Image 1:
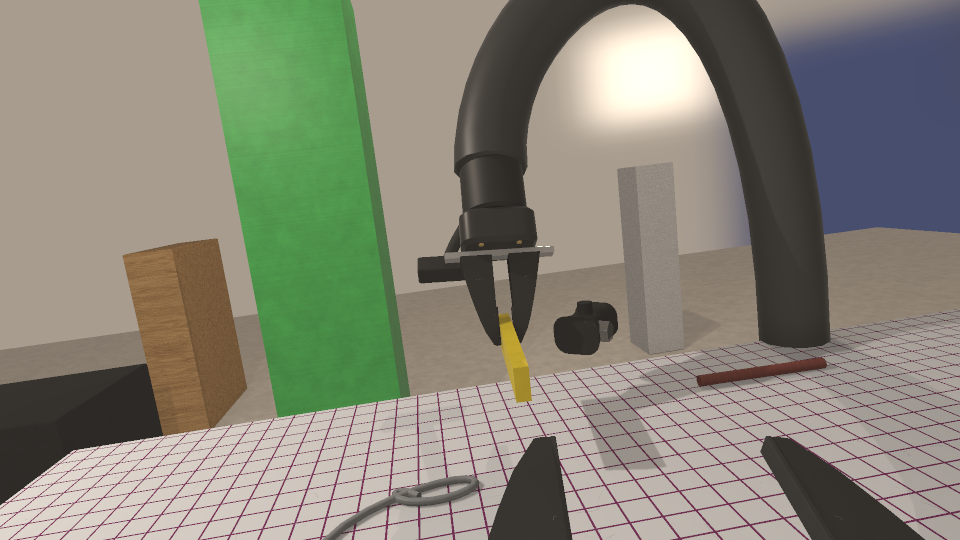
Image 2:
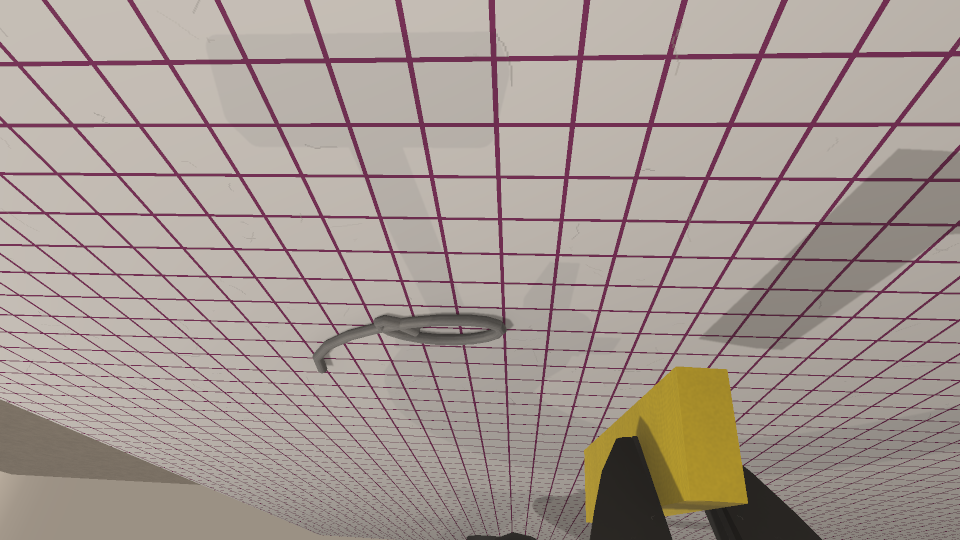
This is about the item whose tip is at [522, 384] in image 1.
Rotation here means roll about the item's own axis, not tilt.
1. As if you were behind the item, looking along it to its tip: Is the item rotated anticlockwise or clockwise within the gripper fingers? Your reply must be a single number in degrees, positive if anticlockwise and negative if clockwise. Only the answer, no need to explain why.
-4

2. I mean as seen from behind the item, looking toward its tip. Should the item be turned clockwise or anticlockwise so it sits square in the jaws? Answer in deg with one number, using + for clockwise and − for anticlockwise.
-4
